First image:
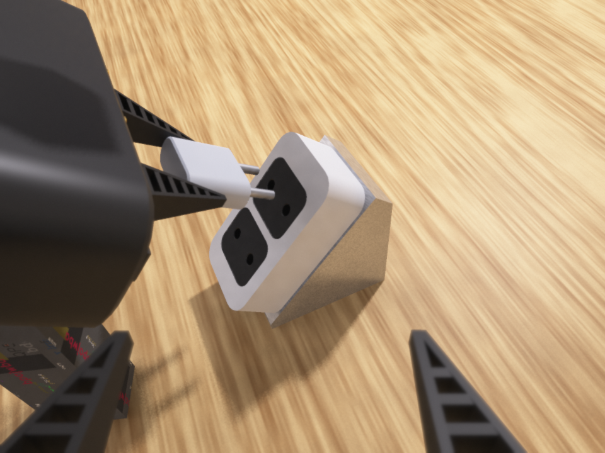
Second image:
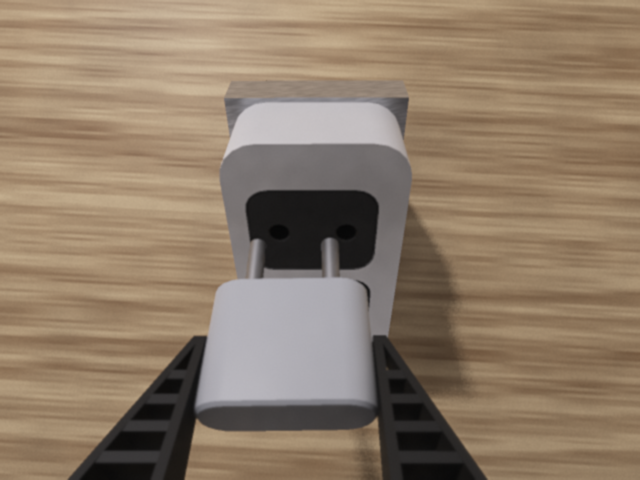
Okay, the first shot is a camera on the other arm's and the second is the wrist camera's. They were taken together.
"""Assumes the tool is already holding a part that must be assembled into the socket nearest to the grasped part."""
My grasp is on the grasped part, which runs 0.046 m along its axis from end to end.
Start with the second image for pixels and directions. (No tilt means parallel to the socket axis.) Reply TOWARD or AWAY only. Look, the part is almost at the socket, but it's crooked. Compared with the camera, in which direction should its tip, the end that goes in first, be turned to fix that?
AWAY
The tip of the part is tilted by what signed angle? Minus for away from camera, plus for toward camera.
+7°
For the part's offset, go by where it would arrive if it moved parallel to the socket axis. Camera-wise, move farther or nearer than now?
Farther
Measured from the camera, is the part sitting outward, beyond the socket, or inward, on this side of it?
Inward
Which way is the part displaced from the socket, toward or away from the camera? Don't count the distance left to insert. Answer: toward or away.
toward
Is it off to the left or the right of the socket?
left
